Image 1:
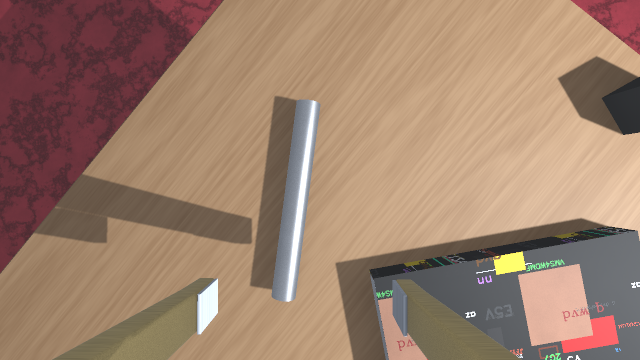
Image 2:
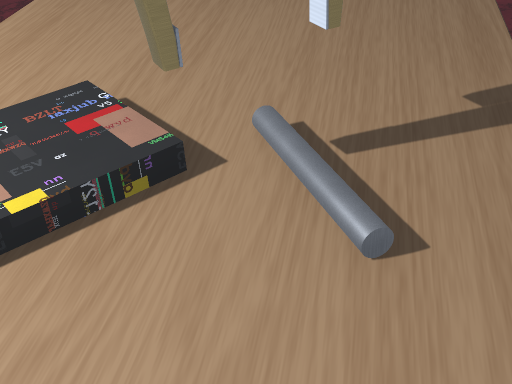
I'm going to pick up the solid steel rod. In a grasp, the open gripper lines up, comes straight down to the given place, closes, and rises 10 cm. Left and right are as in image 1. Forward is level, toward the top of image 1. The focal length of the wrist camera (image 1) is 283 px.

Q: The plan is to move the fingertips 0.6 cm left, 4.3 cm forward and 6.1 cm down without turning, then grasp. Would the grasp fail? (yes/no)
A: yes

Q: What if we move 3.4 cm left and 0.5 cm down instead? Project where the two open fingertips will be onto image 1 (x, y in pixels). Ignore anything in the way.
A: [160, 292] and [329, 293]

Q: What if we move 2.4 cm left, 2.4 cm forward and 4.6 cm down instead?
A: [208, 235] and [342, 236]

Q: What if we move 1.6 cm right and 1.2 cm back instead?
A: [247, 317] and [421, 319]

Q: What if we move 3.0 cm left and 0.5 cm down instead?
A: [169, 291] and [337, 293]
